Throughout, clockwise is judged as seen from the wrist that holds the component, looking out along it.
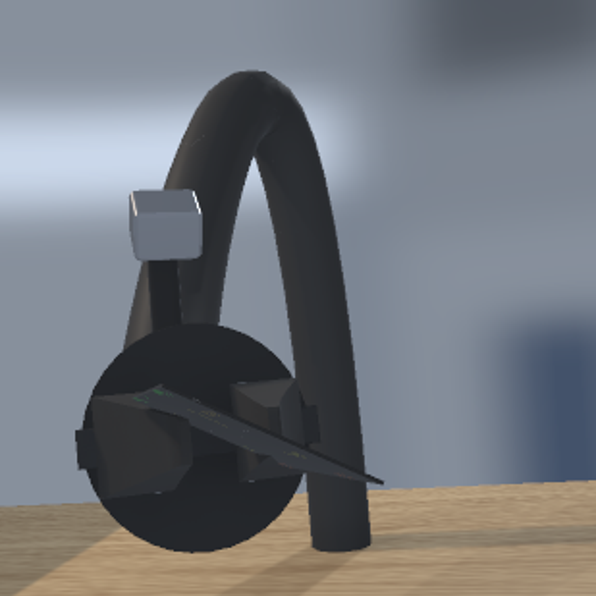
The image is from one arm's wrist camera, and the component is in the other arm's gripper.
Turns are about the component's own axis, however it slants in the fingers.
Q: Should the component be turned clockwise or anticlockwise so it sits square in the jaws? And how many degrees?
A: 29.3° clockwise
